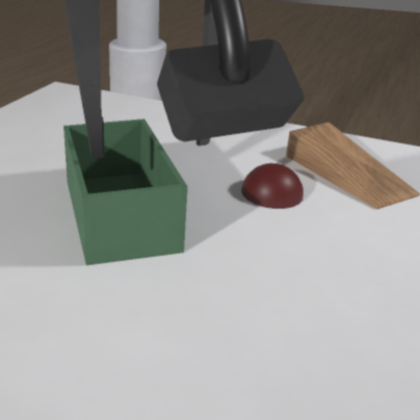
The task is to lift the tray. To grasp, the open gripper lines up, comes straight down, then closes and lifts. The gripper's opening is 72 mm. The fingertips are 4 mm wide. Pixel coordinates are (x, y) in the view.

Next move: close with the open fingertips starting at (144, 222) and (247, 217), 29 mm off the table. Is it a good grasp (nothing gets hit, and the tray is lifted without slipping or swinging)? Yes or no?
No
